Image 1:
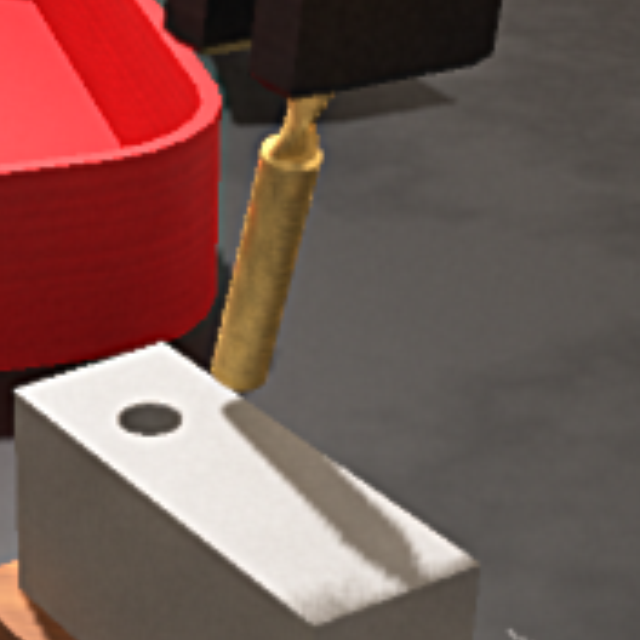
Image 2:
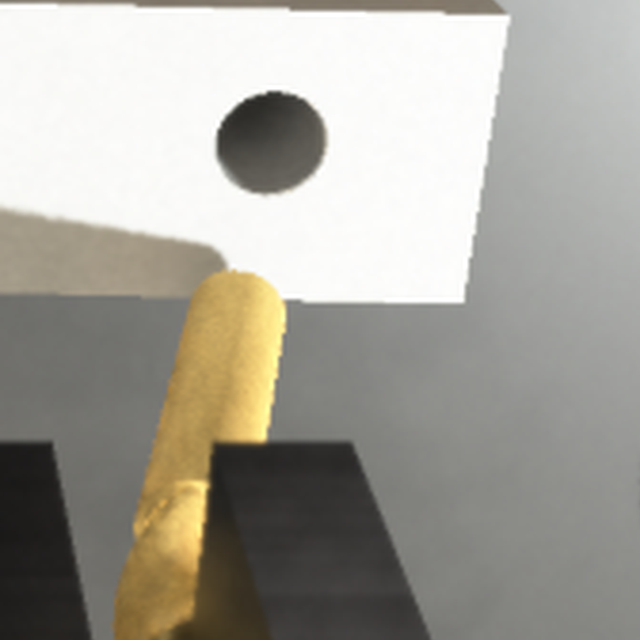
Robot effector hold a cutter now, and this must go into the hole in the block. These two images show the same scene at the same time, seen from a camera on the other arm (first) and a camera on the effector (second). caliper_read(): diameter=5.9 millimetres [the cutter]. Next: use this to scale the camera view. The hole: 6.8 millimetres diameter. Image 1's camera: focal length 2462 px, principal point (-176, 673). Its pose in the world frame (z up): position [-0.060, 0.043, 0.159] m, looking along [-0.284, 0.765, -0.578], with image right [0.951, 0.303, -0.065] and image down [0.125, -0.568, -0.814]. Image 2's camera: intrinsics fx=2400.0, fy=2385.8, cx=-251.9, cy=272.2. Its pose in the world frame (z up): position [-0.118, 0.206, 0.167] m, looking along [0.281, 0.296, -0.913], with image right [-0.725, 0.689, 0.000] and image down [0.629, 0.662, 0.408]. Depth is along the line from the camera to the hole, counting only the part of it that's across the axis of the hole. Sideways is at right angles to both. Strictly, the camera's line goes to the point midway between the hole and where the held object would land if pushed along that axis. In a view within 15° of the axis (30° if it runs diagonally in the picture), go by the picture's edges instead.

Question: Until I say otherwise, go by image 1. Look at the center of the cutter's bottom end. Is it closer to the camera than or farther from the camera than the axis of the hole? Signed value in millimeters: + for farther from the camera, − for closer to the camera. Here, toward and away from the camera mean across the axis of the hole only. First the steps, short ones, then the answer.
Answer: Image 1: leading end at (238, 376), hole at (149, 418)
Image 2: leading end at (237, 309), hole at (270, 144)
Let g be the gap along the axis, d the offset away from image 1's camera, and s the offset to the right in image 1
s ≈ 9.1 mm
In image 1 it looks 4.4 mm out along the axis: 0.87 g + 0.5 d - 0.01 s = 4.4
In image 2 it looks 8.1 mm out along the axis: 0.41 g + 0.84 d + 0.35 s = 8.1
Solving: g = 2.5 mm, d = 4.6 mm
Final answer: 4.6

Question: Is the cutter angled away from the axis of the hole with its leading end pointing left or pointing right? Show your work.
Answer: Leading end at (238, 376)
30 mm back along its center line: (293, 144)
If it were straight, that would be at (247, 107)
The difference has a component of 45.5 px right
At about 10.43 px/mm, that's 45.5 / 10.43 = 4.4 mm
Its back end leans asin(4.4 / 30) = 8° that way, so its leading end points left
Final answer: left

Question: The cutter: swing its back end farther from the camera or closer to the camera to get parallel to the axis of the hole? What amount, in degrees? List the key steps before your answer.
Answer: If it were straight, the cutter would be seen about 61° from end-on
It's seen about 49° from end-on
Its back end leans 61 - 49 = 12° closer to the camera, so its leading end points farther from the camera
Final answer: 12 degrees farther
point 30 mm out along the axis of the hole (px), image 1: (153, 151)
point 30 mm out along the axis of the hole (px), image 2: (389, 358)
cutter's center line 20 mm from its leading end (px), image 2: (207, 452)
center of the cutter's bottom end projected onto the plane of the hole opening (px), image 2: (230, 292)
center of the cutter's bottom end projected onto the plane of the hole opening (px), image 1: (237, 397)

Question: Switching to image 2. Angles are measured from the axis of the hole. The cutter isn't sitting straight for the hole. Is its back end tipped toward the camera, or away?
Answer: Toward

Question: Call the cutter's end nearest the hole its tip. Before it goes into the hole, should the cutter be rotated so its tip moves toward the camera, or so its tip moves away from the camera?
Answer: It should be rotated so its tip moves toward the camera.
